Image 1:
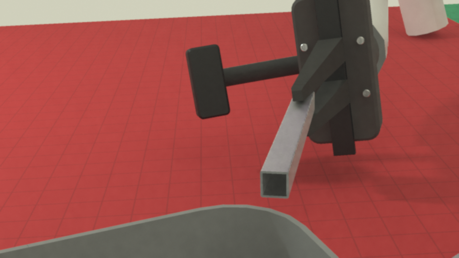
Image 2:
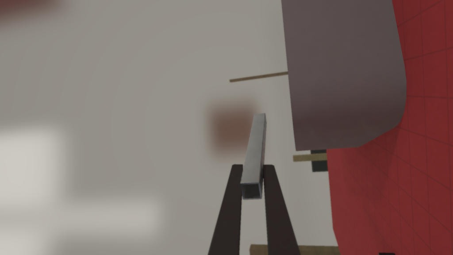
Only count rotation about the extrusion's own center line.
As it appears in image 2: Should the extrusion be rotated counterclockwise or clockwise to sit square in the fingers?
Clockwise
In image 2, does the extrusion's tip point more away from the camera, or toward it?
Away
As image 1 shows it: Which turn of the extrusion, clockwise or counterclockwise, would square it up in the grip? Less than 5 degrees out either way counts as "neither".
Counterclockwise
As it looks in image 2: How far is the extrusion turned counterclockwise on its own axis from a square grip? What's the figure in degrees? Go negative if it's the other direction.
8
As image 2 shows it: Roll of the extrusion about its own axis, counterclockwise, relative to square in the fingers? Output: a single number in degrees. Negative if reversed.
8
